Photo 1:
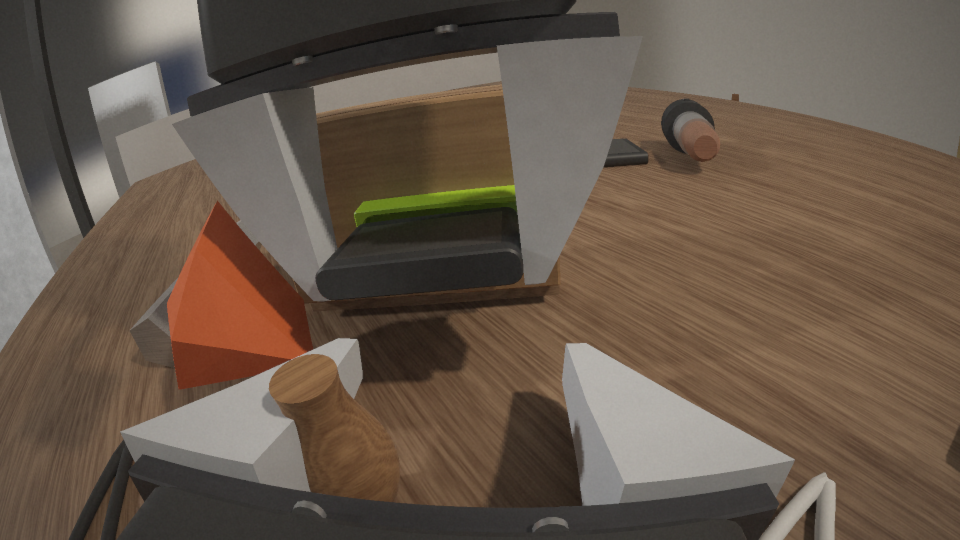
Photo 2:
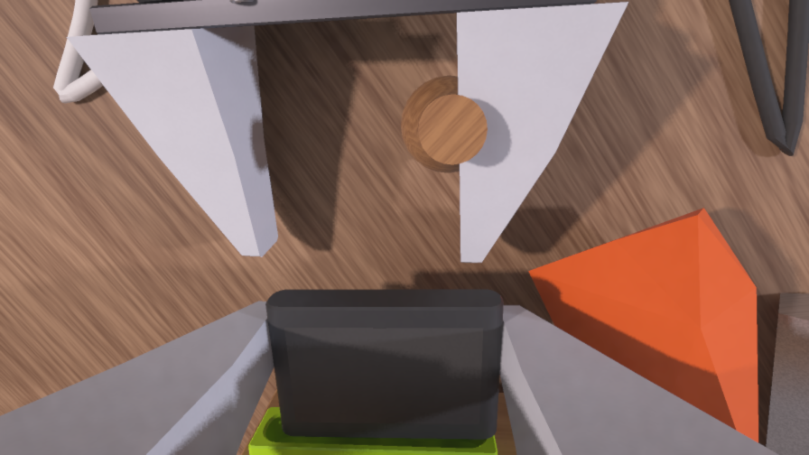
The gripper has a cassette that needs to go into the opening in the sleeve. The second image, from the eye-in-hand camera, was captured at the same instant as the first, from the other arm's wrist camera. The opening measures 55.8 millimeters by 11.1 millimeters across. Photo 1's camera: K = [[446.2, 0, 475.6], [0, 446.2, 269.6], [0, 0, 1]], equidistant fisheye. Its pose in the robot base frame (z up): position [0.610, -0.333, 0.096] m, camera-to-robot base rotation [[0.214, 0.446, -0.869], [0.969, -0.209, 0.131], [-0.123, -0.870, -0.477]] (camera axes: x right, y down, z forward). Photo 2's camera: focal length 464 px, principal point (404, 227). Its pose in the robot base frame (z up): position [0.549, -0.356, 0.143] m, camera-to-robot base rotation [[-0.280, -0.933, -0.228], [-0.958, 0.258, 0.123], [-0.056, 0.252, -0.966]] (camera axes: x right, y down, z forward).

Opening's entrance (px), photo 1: (445, 225)
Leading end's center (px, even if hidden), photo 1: (434, 228)
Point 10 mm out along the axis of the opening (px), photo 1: (441, 238)
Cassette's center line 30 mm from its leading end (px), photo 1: (418, 266)
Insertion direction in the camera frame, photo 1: [0.06, -0.49, 0.87]
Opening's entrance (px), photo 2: (374, 428)
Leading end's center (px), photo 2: (388, 425)
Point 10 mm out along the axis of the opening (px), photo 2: (373, 394)
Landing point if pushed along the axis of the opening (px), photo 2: (388, 427)
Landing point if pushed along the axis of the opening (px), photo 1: (435, 227)

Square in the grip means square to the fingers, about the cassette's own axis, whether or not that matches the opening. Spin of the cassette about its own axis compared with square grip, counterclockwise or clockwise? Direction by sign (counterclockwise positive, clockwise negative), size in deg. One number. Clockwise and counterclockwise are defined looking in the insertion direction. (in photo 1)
0

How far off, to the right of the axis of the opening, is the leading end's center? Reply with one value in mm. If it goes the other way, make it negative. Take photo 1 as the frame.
-3.0

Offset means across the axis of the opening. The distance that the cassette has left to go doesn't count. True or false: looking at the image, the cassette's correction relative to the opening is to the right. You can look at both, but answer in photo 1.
True

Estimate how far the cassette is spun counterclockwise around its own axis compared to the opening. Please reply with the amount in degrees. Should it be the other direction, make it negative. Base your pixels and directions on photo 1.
1

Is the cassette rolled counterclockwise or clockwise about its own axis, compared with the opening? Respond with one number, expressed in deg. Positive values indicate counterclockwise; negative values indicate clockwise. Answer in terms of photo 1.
1

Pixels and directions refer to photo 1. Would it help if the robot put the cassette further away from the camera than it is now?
No

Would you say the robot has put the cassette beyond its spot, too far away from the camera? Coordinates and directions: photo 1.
Yes

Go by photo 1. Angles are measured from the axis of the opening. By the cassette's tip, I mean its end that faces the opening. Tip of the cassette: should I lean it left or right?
Left.

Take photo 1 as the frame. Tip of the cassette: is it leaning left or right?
Right.

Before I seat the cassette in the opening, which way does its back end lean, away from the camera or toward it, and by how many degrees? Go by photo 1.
Toward the camera, by 4 degrees.
